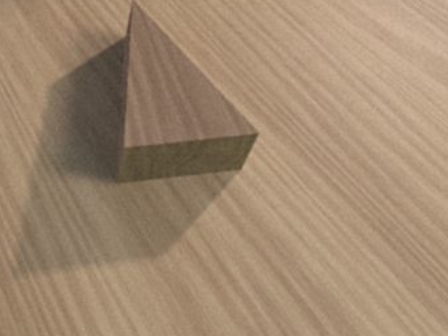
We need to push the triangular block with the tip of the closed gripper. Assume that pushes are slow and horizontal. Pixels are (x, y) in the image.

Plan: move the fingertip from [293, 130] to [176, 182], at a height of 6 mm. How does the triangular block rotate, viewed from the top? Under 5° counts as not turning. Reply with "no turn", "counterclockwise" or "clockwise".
clockwise

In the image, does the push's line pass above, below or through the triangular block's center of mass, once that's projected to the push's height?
Below it

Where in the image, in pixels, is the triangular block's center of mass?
[163, 104]

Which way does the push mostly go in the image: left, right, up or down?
left
